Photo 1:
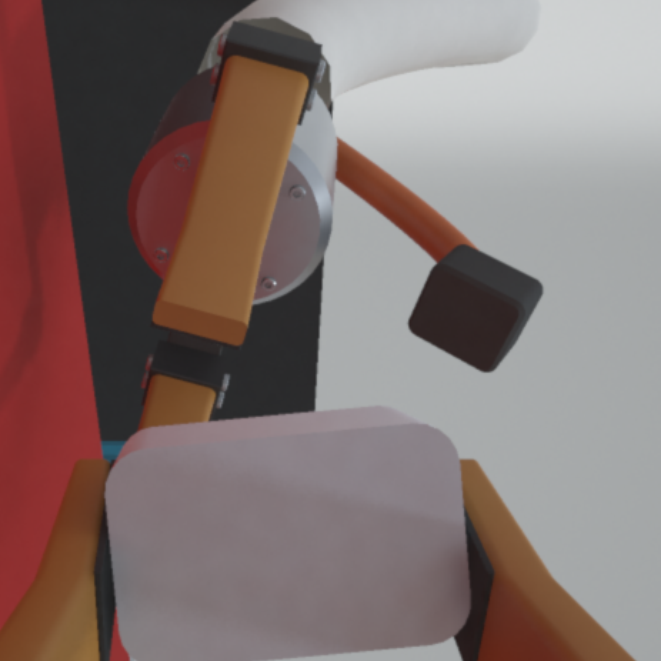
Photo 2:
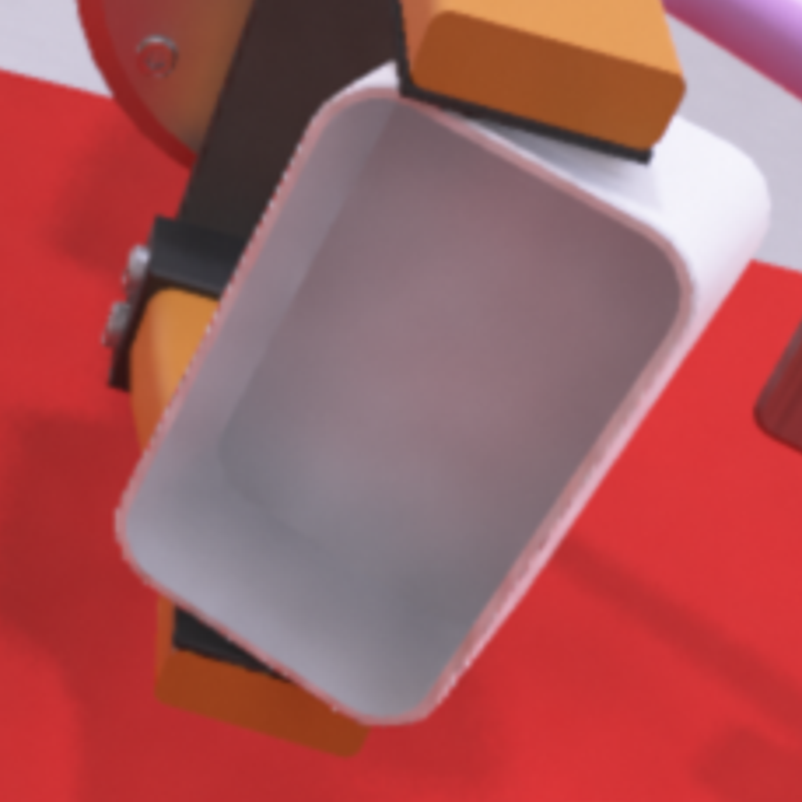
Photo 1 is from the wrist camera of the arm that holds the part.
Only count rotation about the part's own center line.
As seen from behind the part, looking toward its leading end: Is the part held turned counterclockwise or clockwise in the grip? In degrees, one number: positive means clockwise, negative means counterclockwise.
-5
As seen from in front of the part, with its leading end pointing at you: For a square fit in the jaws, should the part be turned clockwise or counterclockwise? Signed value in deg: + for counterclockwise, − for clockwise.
5
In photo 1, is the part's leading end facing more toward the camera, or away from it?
away
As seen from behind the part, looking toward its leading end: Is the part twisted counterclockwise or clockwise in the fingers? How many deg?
5° counterclockwise
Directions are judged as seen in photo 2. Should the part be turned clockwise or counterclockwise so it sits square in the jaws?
counterclockwise
